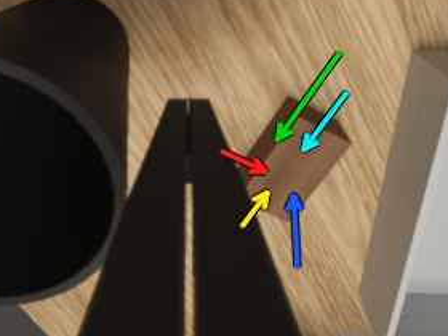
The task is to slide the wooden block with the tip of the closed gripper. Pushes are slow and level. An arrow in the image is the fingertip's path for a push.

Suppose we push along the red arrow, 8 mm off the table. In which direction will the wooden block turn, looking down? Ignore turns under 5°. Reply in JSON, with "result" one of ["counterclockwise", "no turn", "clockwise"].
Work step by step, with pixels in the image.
The push goes from (222, 151) to (264, 171).
In the image, it goes mostly right.
The center of mass is at (288, 159).
The push's line passes below the center of mass.
Pushing right, below the center of mass, turns it counterclockwise.
Answer: {"result": "counterclockwise"}
